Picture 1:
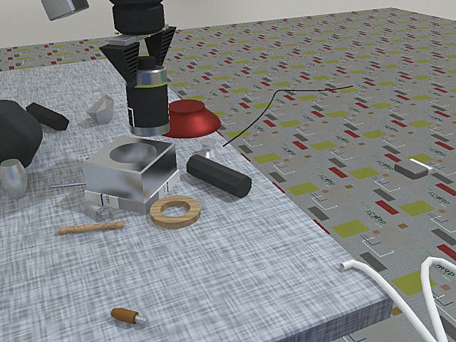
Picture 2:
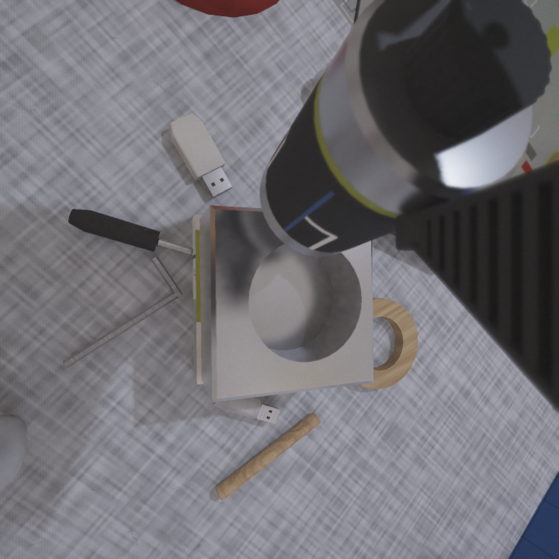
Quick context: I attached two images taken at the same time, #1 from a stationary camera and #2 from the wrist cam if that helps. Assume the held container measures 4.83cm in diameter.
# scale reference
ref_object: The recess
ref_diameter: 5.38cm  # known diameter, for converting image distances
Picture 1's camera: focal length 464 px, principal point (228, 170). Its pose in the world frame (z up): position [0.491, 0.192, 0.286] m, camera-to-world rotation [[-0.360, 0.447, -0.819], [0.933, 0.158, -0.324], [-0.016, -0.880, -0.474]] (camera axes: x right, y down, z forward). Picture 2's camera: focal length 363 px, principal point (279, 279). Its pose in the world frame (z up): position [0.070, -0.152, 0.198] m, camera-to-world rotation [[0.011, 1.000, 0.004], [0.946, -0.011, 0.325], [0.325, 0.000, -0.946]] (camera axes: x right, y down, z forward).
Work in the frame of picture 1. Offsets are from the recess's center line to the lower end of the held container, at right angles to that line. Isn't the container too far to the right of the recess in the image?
Yes

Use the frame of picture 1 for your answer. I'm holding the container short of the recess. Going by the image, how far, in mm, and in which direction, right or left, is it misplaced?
22.6 mm, right

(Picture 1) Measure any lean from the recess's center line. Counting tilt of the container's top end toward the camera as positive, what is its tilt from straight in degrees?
-6°

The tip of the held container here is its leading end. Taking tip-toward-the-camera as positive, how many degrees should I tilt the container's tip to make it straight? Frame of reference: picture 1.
-6 degrees

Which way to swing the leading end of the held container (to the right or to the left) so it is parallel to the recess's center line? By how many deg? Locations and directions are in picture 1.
1° right

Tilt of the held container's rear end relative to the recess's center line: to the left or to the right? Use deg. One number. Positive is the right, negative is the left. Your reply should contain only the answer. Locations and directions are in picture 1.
1

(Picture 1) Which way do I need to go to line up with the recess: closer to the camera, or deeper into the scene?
Closer to the camera.

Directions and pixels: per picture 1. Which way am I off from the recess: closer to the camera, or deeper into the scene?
Deeper into the scene.
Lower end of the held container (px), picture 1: (150, 131)
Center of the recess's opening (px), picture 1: (133, 152)
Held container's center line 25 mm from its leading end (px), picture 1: (148, 111)
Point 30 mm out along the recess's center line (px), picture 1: (130, 128)
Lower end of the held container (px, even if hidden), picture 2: (315, 199)
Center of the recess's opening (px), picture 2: (308, 300)
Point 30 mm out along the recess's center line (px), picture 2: (341, 305)
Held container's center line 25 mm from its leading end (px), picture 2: (342, 177)
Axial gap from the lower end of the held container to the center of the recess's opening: 9.4 mm
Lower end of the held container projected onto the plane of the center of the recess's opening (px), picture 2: (306, 204)
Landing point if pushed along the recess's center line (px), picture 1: (150, 138)

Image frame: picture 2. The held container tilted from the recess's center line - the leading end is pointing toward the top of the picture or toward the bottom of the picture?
Down

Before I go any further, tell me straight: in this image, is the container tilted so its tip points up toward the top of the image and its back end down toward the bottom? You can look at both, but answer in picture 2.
No
